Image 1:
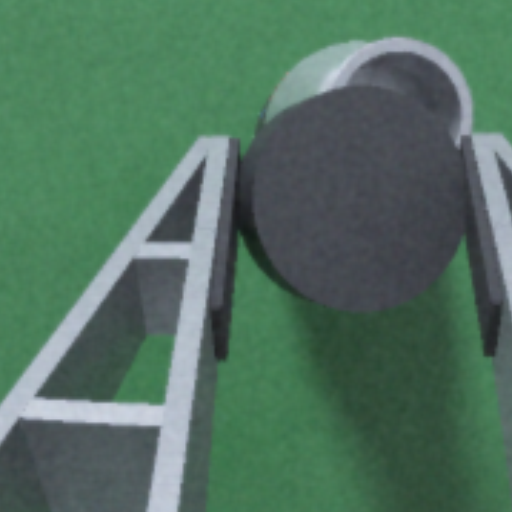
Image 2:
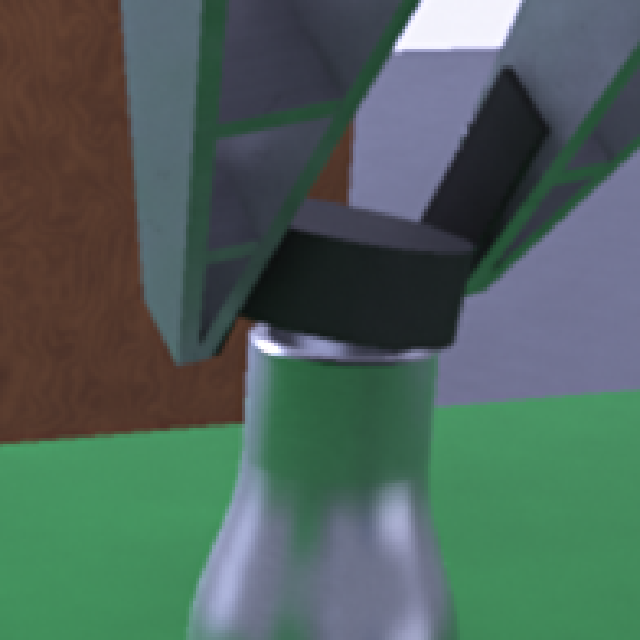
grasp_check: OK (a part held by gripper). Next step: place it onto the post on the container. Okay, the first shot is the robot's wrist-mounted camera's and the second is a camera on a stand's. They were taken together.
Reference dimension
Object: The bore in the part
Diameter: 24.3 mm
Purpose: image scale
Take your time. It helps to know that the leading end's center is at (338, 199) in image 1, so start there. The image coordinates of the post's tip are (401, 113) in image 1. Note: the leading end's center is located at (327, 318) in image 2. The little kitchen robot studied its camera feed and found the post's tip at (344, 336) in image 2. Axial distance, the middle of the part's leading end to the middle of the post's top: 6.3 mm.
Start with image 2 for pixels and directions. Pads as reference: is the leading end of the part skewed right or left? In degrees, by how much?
17 degrees left
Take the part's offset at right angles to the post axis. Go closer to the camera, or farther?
Farther.
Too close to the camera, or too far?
Too close.
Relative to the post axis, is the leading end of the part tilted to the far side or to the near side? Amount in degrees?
5 degrees to the near side
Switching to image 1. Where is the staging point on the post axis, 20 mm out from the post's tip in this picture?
(433, 98)
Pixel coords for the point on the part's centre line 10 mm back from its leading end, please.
(361, 198)
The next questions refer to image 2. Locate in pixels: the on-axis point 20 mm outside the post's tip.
(355, 172)
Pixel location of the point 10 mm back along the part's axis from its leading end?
(344, 232)
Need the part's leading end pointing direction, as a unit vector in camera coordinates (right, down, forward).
[-0.18, 0.97, 0.17]
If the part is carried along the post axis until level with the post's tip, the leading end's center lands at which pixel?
(323, 371)
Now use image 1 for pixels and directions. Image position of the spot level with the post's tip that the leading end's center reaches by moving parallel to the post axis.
(331, 200)
